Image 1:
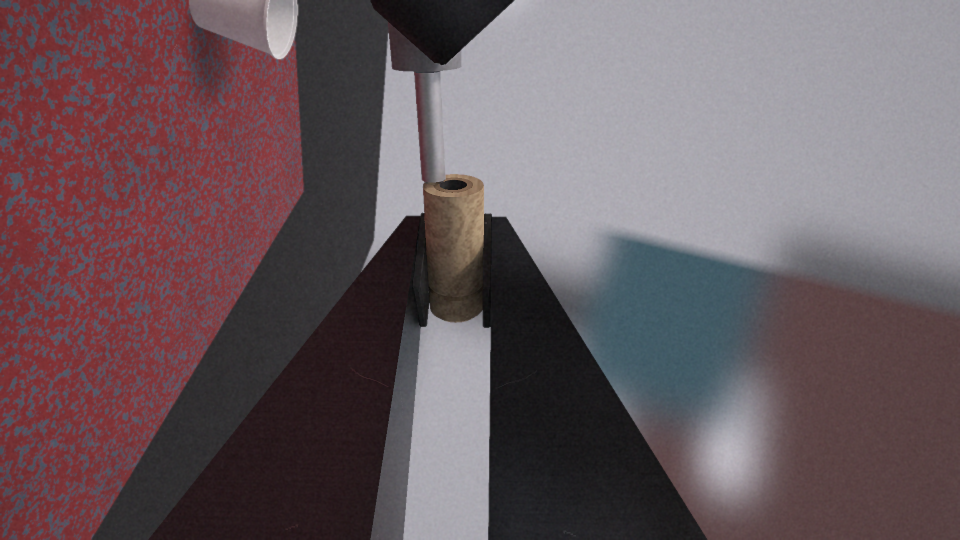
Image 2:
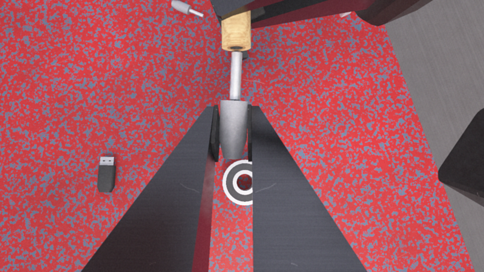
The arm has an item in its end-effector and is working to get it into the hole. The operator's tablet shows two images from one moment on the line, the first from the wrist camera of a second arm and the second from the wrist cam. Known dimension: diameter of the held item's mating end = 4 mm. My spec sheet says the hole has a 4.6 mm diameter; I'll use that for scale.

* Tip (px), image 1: [433, 182]
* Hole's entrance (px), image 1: [453, 185]
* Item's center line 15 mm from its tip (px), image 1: [428, 88]
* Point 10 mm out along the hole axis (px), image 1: [451, 125]
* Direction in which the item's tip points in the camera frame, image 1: [0.02, 0.89, 0.46]
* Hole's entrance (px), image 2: [236, 47]
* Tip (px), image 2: [237, 51]
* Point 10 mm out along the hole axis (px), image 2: [236, 76]
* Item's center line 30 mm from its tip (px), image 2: [233, 133]
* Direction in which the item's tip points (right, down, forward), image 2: [0.05, -0.99, -0.10]
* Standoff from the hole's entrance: 0.5 mm
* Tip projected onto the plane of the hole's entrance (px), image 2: [236, 49]
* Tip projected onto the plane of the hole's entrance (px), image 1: [434, 185]
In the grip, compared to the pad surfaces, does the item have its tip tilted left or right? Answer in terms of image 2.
Right
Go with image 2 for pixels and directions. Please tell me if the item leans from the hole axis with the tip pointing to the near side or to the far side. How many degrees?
Near side, 1°
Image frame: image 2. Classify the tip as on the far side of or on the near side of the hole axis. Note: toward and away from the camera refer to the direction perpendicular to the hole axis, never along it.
Far side
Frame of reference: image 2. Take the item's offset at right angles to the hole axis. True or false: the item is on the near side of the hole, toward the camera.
False
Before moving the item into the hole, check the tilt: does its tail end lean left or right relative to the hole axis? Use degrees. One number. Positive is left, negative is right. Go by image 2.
3
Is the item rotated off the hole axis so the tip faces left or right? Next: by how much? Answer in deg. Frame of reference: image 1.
Right, 1°
